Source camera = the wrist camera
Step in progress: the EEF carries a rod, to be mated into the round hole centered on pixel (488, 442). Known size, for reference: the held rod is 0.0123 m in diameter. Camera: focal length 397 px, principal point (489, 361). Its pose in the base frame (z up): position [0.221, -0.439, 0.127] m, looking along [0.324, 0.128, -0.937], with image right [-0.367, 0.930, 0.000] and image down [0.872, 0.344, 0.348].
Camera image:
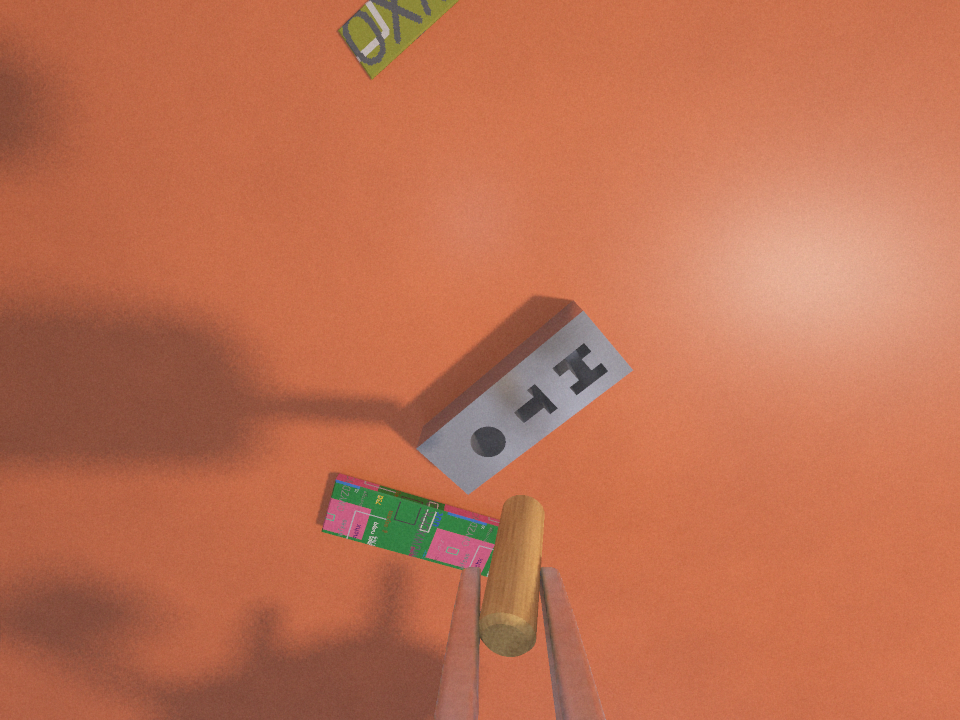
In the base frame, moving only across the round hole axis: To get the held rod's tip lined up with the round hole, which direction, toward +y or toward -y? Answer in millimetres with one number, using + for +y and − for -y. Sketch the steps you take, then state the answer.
Move to the right ≈ -10.5 mm, along [-0.42, 0.91, 0.00]
Move away from the viewer ≈ -0.9 mm, along [0.91, 0.42, 0.00]
y: -10.5 × 0.91 + -0.9 × 0.42 = -9.9 mm
Final answer: -9.9

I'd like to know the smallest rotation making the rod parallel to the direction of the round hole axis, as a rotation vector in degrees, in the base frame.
[-9, -4, 0]

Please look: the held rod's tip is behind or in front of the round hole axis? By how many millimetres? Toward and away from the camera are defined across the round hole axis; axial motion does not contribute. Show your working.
Tip at (523, 509), round hole at (488, 442)
Gap along the axis ≈ 36.0 mm
Pushed straight in, it lands at (515, 442)
Its miss has a component of 2.2 px away from the viewer
Scale that way ≈ 2.29 px/mm
Offset = 2.2 / 2.29 = 1.0 mm
Final answer: 1.0 mm behind

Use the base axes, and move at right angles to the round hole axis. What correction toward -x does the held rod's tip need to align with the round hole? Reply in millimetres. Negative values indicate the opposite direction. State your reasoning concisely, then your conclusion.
Move to the right ≈ -10.5 mm, along [-0.42, 0.91, 0.00]
Move away from the viewer ≈ -0.9 mm, along [0.91, 0.42, 0.00]
x: -10.5 × -0.42 + -0.9 × 0.91 = 3.6 mm
Final answer: -3.6

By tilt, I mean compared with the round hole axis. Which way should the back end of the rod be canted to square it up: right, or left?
It should be canted right.
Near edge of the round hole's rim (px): (487, 426)
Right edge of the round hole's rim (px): (505, 441)
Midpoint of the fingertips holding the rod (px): (509, 575)
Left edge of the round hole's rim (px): (470, 443)
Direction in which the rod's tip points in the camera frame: [0.18, -0.35, 0.92]
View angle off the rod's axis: 41 deg
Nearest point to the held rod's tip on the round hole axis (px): (487, 508)
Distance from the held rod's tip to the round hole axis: 10.5 mm
